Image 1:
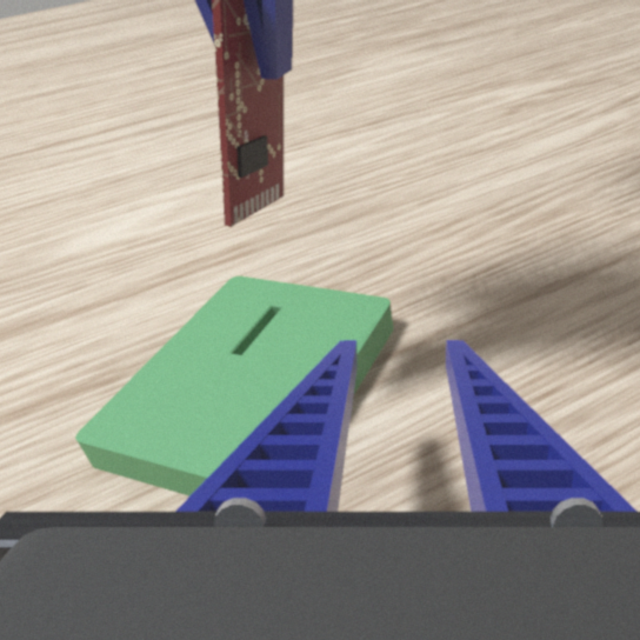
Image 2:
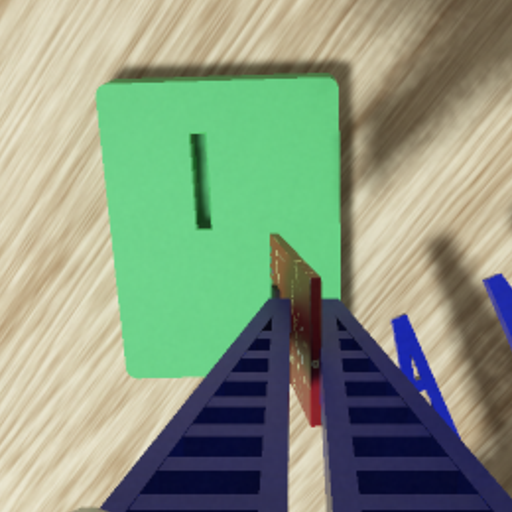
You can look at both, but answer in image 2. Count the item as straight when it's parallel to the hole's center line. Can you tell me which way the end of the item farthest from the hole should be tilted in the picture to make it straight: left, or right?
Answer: Left

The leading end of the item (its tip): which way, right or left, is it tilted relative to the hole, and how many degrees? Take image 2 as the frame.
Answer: Left, 8°

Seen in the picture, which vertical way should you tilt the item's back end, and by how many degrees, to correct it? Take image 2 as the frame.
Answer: Down, 9°

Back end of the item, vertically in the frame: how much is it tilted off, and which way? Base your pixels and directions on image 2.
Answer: 9°, up

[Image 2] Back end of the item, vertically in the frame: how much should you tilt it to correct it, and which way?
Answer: 9°, down

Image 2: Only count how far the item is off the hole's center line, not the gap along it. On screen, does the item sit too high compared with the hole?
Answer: No

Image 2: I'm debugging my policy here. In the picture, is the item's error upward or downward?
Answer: Downward

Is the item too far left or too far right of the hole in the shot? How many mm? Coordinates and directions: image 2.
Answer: Right, 18.5 mm

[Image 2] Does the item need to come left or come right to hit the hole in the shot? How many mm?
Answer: Left, 18.5 mm
